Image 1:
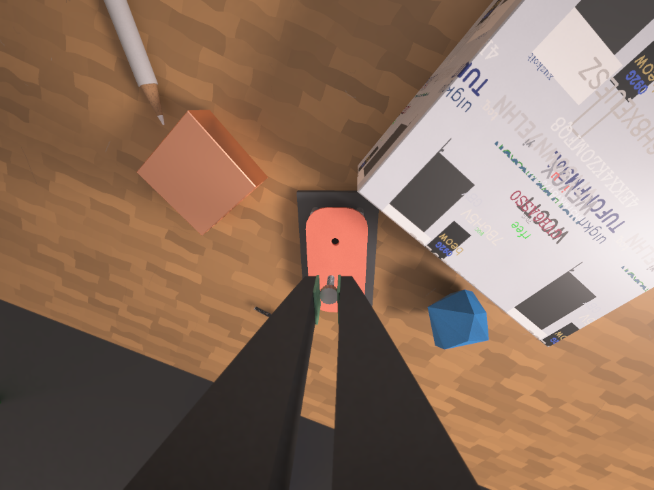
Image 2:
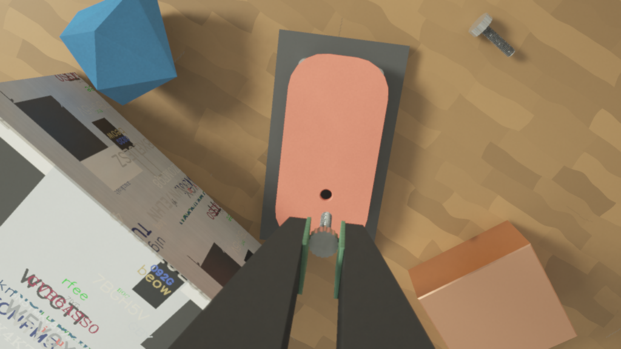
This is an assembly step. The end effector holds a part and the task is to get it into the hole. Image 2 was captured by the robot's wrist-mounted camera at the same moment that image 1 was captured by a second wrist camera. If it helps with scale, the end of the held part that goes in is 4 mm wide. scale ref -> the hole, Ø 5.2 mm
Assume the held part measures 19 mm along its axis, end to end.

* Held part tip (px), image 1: (331, 278)
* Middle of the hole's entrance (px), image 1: (334, 241)
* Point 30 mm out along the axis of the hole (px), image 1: (331, 264)
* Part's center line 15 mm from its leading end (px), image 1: (329, 291)
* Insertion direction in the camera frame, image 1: [0.11, -0.45, 0.89]
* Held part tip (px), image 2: (326, 216)
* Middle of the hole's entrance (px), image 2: (326, 195)
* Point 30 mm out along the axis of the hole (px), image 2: (325, 222)
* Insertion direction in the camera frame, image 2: [0.03, -0.30, 0.95]
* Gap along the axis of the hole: 37 mm
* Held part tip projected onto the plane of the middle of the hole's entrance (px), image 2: (326, 183)
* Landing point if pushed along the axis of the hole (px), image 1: (335, 248)
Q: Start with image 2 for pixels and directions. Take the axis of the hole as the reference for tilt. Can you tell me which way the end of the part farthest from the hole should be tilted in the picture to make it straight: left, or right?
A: Right
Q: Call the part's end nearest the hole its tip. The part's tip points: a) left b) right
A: b
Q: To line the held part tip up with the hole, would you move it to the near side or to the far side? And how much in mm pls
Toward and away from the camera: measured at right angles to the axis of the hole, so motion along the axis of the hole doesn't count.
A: Far side, 5 mm
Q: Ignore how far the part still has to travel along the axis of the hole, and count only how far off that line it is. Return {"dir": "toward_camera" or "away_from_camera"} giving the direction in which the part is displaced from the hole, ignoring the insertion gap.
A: {"dir": "toward_camera"}
